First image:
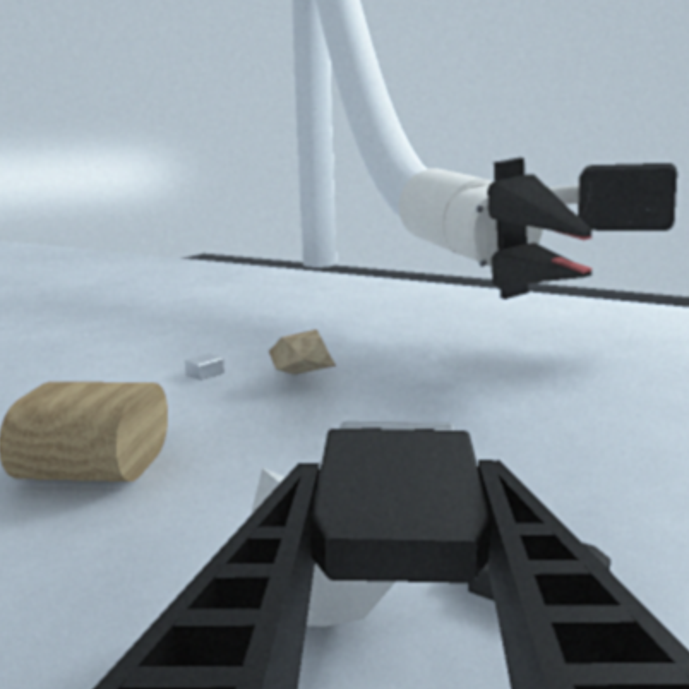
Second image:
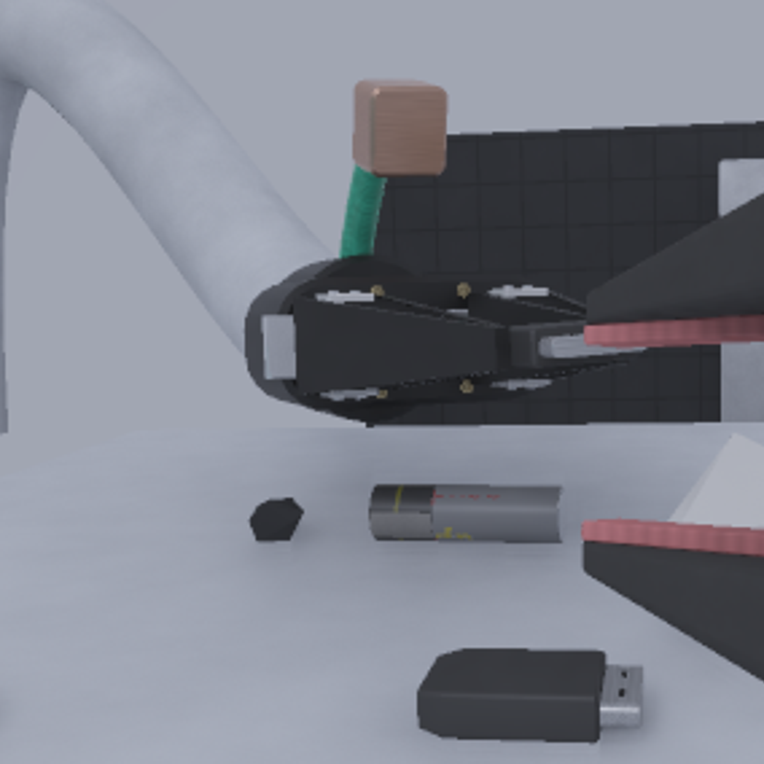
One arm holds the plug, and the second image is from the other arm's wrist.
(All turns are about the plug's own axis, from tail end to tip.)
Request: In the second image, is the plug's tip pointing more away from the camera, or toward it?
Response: toward
